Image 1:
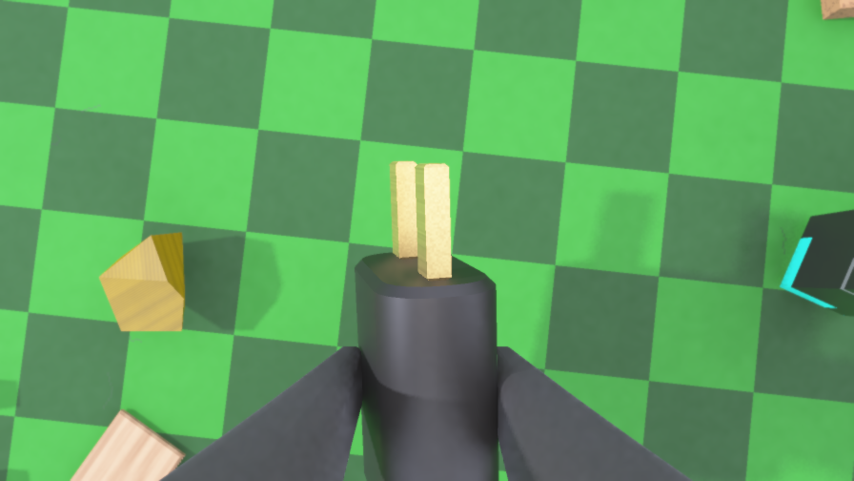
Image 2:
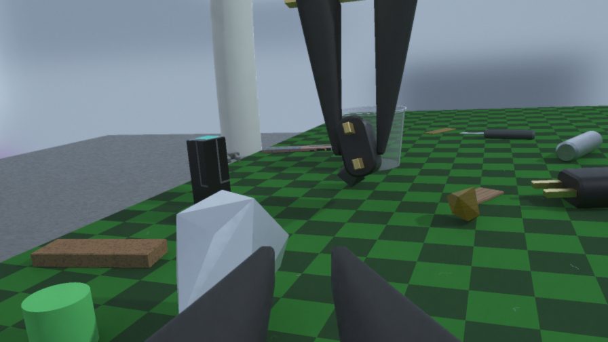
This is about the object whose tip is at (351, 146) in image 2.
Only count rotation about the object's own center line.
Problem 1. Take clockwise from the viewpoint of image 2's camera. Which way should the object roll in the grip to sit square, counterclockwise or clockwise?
clockwise
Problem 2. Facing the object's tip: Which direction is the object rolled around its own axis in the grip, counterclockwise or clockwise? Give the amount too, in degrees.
counterclockwise, 14 degrees
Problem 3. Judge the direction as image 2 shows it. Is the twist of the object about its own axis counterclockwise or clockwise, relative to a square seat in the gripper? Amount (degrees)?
counterclockwise, 14 degrees
